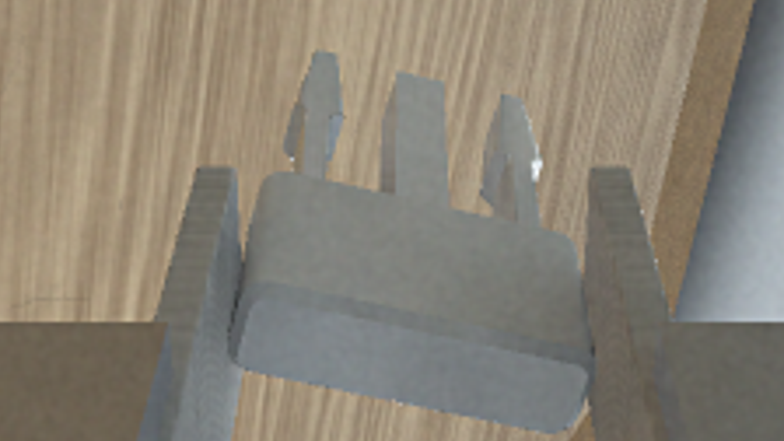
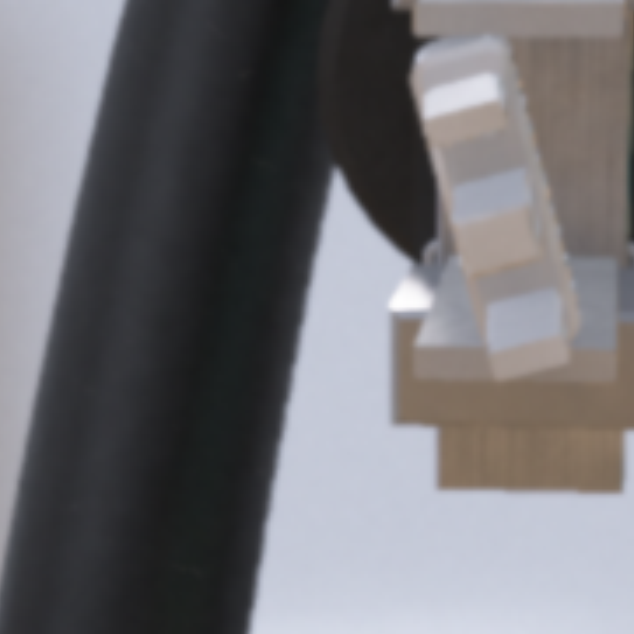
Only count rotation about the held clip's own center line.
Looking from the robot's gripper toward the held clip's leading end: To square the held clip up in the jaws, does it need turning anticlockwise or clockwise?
Anticlockwise

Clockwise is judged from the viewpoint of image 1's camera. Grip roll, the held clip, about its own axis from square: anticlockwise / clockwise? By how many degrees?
Clockwise, 15°

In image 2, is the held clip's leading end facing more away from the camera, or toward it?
Toward

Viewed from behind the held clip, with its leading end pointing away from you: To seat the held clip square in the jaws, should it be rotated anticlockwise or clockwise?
Anticlockwise

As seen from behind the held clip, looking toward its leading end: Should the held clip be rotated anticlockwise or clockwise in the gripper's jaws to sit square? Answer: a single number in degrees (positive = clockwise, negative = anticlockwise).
-15
